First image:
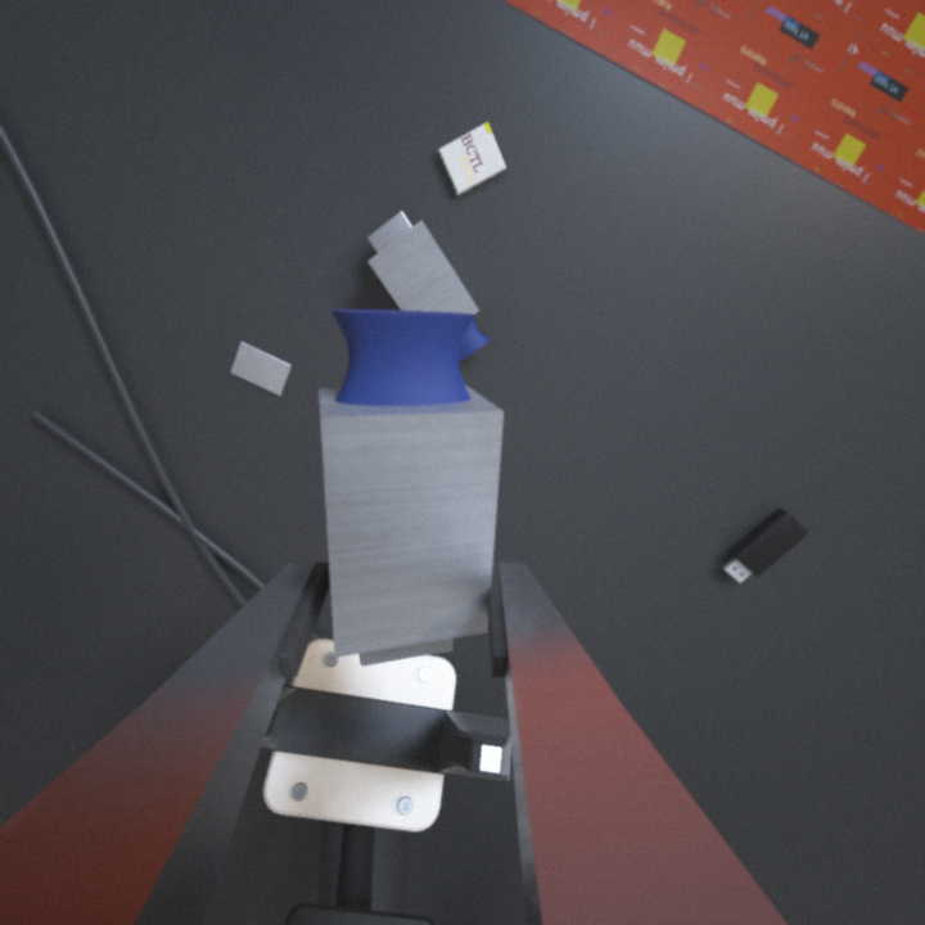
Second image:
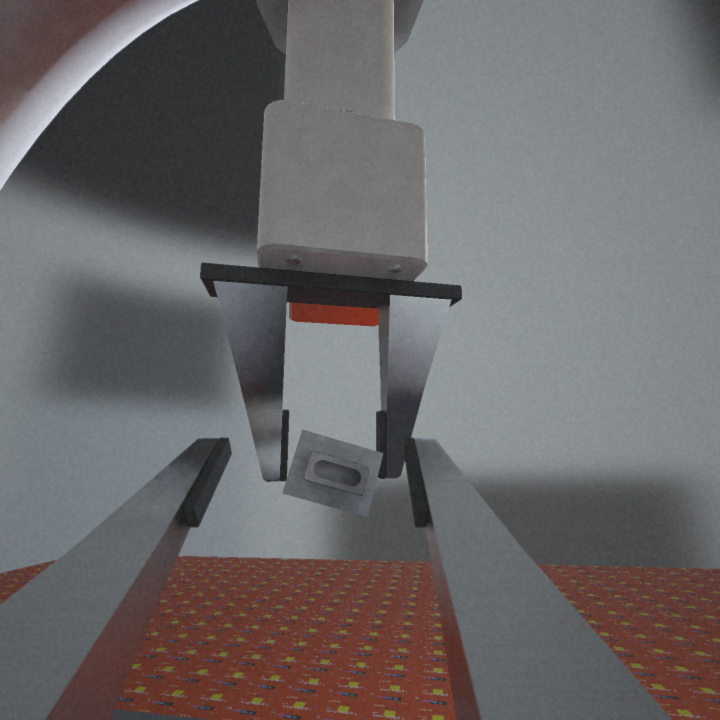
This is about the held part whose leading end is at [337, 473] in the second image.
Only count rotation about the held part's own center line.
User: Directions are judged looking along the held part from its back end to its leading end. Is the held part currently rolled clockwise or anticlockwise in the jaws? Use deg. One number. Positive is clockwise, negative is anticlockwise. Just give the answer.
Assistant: -16
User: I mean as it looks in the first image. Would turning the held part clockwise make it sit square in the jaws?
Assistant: yes
